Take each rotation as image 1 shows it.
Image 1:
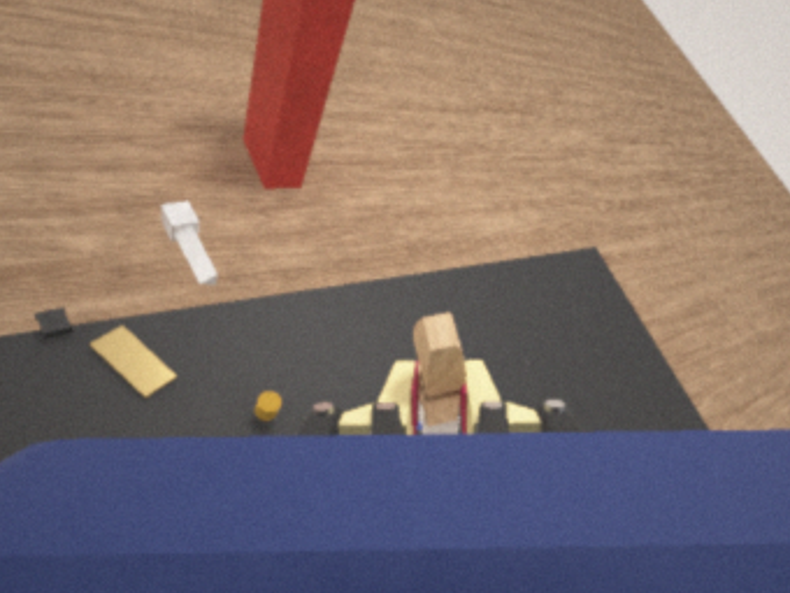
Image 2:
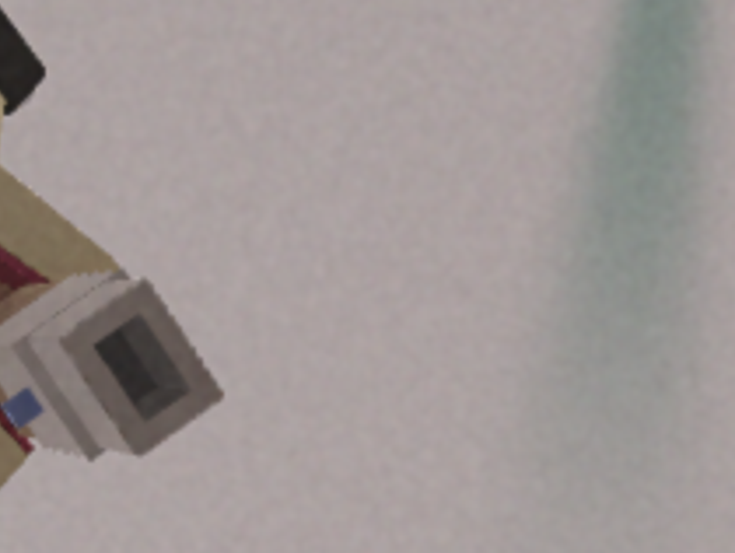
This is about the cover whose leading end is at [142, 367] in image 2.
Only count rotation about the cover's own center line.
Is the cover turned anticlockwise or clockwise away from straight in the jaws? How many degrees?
13° anticlockwise
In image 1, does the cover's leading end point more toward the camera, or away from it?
Away
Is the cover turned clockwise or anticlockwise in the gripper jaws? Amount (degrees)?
13° anticlockwise
